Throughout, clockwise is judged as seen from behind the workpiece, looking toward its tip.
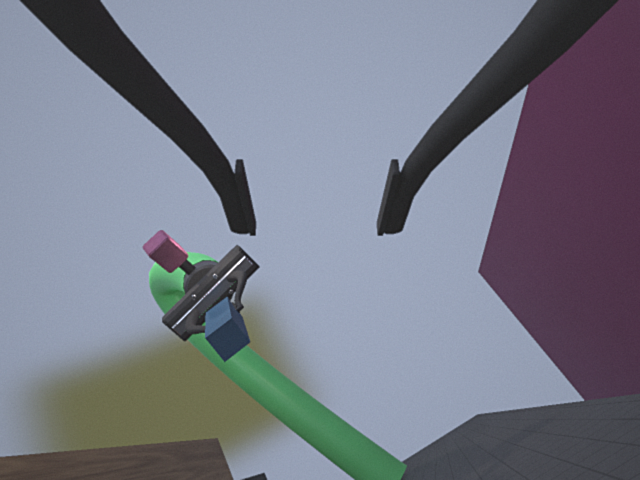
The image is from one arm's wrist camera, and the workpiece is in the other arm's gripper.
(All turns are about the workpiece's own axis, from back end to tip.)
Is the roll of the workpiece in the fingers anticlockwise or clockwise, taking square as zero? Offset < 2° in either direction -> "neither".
anticlockwise
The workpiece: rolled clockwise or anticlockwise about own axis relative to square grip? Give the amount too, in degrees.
anticlockwise, 8°
